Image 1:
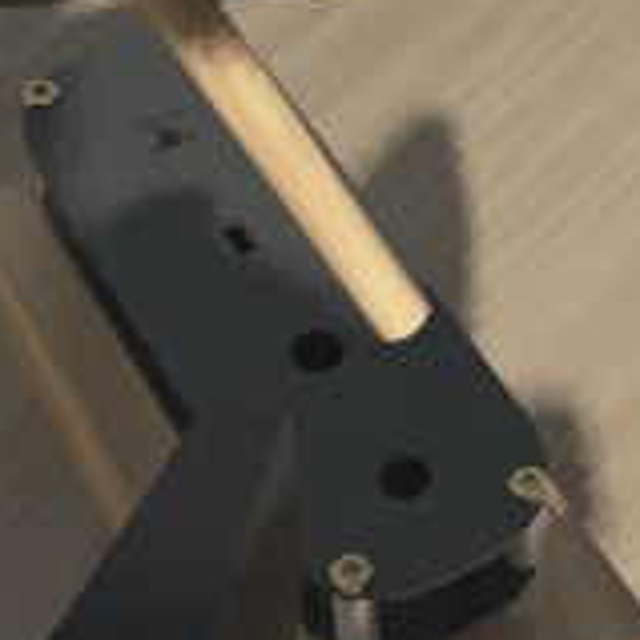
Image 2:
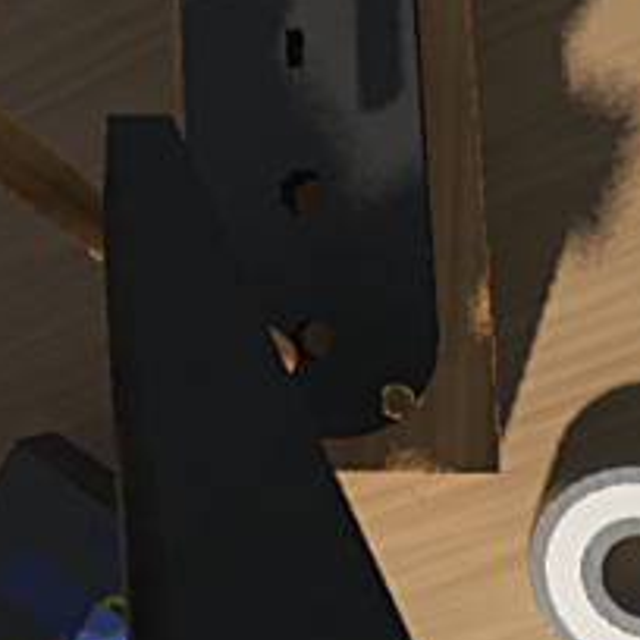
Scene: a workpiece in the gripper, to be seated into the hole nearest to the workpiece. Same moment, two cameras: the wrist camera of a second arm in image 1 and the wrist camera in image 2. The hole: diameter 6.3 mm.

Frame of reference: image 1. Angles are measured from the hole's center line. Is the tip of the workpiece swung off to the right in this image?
Yes.

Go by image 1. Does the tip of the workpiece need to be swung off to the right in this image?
No.

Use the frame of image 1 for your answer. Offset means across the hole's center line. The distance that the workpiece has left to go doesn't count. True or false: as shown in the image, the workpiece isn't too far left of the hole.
True

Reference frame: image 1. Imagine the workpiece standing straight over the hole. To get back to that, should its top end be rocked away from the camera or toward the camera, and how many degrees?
Toward the camera, 14 degrees.

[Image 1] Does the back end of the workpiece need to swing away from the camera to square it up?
No

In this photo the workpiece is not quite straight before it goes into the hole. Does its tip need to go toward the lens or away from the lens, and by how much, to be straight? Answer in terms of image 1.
Away from the lens, 14°

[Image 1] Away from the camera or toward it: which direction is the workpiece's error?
Toward the camera.

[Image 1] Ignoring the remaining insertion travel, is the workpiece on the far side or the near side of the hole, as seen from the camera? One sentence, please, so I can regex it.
It is on the near side.

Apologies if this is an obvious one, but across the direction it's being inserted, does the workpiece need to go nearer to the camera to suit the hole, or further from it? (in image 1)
further
